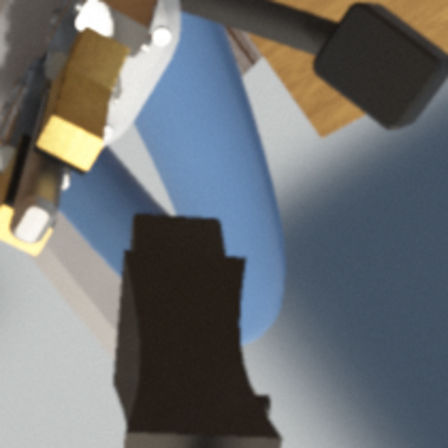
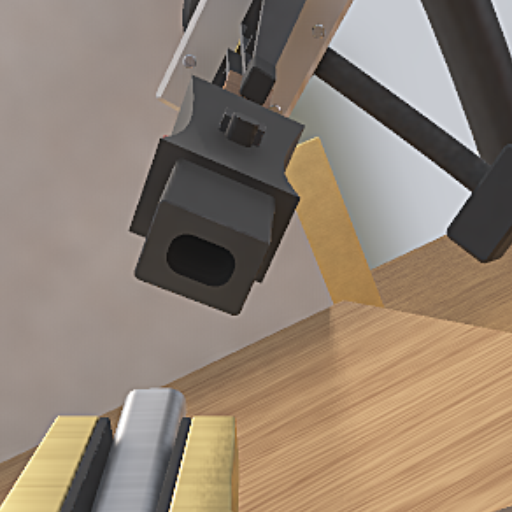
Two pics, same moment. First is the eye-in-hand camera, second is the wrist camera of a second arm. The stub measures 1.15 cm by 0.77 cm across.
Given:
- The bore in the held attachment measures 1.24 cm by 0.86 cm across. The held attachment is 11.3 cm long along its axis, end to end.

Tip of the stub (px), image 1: (31, 224)
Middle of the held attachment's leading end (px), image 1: (172, 260)
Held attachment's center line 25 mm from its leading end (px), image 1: (178, 336)
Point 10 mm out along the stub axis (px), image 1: (25, 251)
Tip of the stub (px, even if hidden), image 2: (157, 400)
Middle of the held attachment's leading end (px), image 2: (200, 260)
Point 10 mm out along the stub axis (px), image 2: (164, 373)
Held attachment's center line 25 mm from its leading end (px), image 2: (215, 206)
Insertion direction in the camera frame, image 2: [0.04, 0.54, -0.84]
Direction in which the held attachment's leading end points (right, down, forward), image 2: [0.01, 0.57, -0.82]
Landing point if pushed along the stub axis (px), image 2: (197, 274)
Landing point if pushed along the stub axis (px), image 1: (172, 244)

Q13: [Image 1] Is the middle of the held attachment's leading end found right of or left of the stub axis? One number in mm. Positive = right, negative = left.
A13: +28.4

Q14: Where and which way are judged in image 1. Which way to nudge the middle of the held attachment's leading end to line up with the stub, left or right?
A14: Left

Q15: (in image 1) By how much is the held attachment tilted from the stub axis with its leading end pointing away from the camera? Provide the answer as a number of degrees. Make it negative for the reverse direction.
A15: +0.8

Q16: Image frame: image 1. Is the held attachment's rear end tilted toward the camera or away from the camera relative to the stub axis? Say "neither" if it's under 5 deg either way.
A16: neither

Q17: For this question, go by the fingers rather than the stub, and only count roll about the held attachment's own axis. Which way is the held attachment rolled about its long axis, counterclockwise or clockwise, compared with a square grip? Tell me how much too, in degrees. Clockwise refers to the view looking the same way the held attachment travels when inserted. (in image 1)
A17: 6.4 deg clockwise

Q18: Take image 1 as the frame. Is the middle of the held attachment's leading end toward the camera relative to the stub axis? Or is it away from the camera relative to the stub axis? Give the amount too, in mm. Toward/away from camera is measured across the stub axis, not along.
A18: 0.7 mm away

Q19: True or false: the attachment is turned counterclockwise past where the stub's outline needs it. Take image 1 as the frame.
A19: True

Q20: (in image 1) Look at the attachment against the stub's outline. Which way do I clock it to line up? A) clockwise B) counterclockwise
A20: A

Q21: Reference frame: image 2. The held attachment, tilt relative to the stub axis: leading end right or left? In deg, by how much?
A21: 1.0 deg left
